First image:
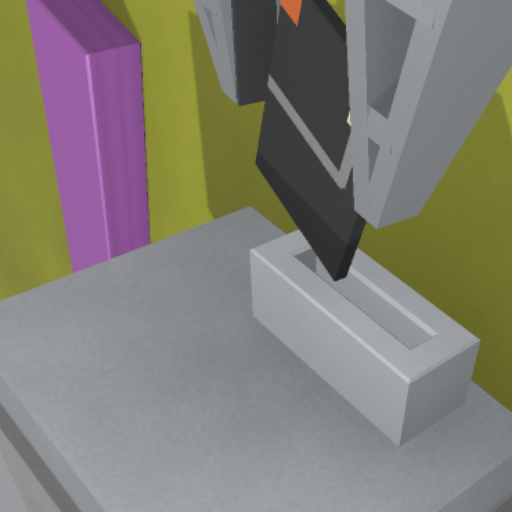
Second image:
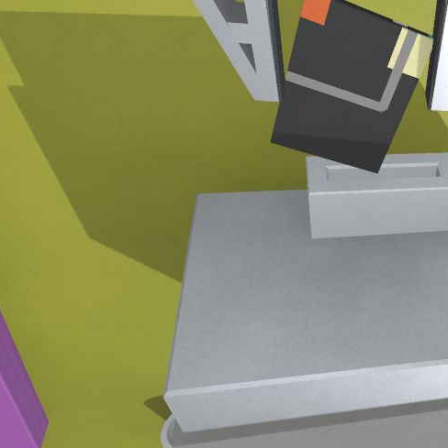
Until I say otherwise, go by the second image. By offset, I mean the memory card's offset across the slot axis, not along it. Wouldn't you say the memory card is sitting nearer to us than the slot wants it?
Yes
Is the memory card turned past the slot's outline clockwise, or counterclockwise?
clockwise
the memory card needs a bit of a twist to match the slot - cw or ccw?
ccw
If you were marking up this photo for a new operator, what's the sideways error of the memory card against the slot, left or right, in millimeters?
Left, 13.5 mm
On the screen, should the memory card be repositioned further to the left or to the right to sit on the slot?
It should be repositioned further to the right.
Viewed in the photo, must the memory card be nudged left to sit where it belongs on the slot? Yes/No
No
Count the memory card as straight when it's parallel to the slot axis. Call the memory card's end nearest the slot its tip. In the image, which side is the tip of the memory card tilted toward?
Left
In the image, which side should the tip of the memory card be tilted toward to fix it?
Right
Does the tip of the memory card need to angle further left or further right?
Further right
